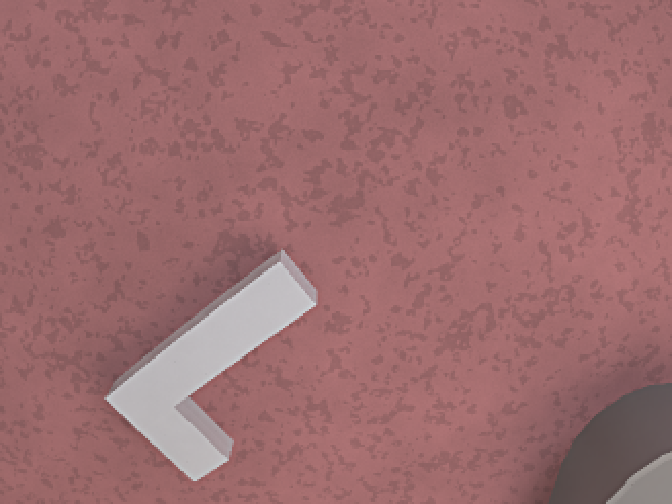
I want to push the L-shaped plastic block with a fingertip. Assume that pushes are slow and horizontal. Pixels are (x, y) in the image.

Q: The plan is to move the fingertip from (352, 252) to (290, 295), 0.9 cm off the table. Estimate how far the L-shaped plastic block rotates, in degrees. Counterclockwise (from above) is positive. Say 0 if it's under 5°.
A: 0
